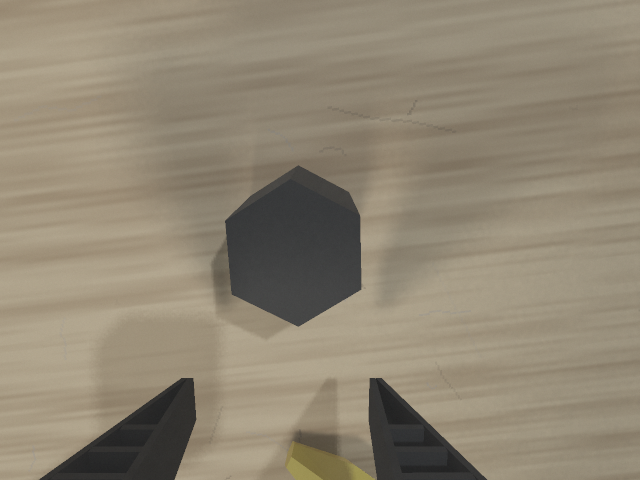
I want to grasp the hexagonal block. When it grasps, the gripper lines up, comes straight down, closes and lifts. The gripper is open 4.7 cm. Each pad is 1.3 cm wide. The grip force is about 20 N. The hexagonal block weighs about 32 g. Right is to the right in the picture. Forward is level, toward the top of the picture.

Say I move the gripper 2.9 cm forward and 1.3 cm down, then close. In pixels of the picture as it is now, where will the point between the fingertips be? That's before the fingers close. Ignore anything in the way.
(282, 280)

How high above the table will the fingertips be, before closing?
2.2 cm

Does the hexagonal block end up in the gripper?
Yes

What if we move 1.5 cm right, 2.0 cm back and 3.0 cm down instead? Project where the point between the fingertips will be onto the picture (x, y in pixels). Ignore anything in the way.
(334, 403)

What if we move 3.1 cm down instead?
(289, 346)

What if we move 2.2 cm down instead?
(287, 359)

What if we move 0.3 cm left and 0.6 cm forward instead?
(271, 379)
